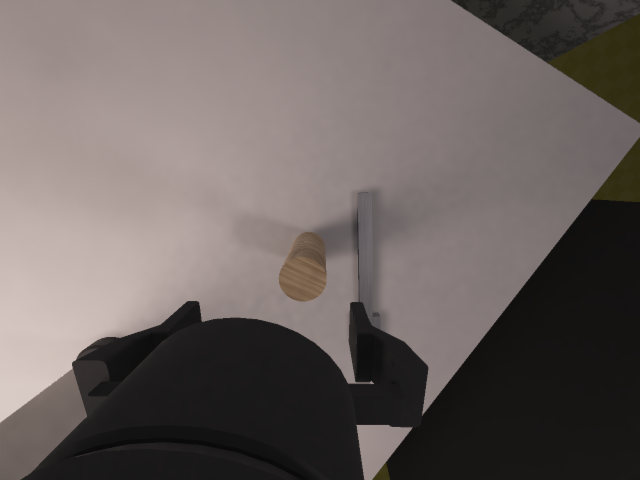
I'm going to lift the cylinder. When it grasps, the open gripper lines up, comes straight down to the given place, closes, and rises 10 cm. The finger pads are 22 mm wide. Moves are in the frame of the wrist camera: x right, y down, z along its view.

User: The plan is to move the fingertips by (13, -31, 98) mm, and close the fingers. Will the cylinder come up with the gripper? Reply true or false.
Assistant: true

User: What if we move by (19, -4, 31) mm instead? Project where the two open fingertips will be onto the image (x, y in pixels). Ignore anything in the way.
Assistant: (253, 299) and (371, 300)
